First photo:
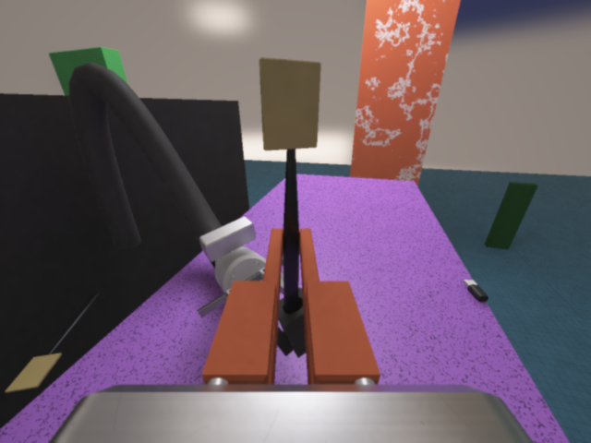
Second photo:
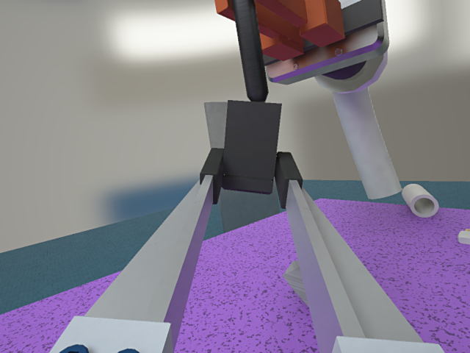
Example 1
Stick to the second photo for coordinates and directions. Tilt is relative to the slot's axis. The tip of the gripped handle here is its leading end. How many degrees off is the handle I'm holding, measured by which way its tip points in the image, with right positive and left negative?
15°

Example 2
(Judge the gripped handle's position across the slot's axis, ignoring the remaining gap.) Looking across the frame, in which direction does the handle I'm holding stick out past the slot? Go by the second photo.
To the right.

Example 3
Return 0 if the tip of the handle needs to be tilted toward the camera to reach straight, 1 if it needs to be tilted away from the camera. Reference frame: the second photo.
1

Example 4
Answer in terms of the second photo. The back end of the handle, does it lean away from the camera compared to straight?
Yes
